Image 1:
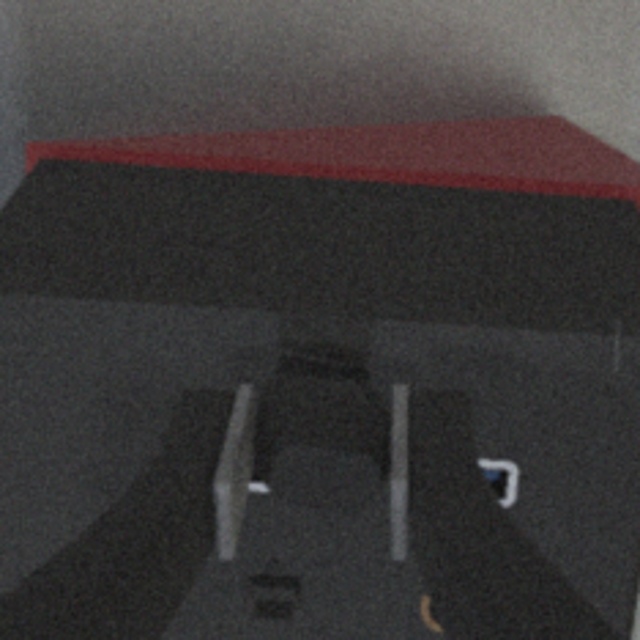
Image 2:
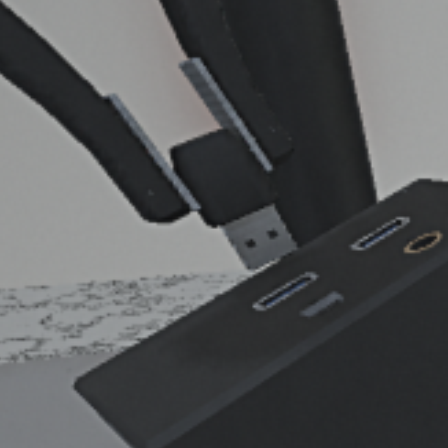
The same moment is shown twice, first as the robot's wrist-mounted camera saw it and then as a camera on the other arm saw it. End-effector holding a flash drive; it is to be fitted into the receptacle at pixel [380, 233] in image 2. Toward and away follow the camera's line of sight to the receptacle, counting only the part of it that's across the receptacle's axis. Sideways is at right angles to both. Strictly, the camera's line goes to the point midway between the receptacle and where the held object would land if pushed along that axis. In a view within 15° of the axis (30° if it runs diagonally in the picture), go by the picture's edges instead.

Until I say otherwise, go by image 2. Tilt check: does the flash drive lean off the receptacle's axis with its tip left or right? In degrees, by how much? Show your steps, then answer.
Tip at [273, 259]
20 mm back along its center line: [223, 179]
If it were straight, that would be at [219, 182]
The difference has a component of 5.2 px right
At about 4.74 px/mm, that's 5.2 / 4.74 = 1.1 mm
Its back end leans asin(1.1 / 20) = 3° that way, so its tip points left
Answer: left, 3°
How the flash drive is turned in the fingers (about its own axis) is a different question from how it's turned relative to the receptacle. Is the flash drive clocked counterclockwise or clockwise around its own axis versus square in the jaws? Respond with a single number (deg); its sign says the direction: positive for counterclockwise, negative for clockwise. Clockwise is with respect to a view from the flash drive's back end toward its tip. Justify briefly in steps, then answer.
Across its tip, its midline runs from [248, 270] to [297, 248]
Square in the fingers, that would run from [250, 271] to [295, 248]
So it's rolled about 12° clockwise
Answer: -12
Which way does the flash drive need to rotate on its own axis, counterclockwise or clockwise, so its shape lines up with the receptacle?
counterclockwise
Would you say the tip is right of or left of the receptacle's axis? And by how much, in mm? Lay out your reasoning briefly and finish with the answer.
Tip at [273, 259], receptacle at [380, 233]
Gap along the axis ≈ 2.8 mm
Pushed straight in, it lands at [280, 269]
Its miss has a component of 104.6 px left
Scale that way ≈ 4.35 px/mm
Offset = 104.6 / 4.35 = 24.0 mm
Answer: left, 24.0 mm
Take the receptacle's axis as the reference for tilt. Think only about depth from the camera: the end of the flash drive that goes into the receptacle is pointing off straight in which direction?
Toward the camera
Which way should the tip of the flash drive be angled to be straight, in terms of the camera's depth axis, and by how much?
Away from the camera, 3°
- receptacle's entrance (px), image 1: [463, 481]
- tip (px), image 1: [321, 376]
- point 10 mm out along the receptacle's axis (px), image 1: [466, 518]
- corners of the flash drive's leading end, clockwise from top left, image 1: [279, 353], [369, 368], [362, 399], [273, 384]
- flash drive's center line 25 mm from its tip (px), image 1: [324, 462]
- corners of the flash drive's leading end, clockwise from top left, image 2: [246, 269], [295, 247], [299, 249], [250, 272]
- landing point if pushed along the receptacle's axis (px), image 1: [322, 367]
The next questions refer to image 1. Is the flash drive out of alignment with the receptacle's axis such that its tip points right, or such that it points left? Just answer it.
left
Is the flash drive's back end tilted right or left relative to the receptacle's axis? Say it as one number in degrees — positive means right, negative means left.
4
